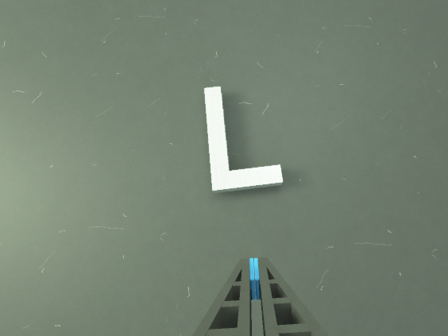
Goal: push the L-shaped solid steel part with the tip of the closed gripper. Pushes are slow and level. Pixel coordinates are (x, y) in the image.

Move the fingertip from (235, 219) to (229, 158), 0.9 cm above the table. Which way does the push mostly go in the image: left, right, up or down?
up

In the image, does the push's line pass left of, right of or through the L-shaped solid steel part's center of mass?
Through it

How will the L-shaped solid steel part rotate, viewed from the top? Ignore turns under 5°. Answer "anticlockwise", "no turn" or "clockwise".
no turn
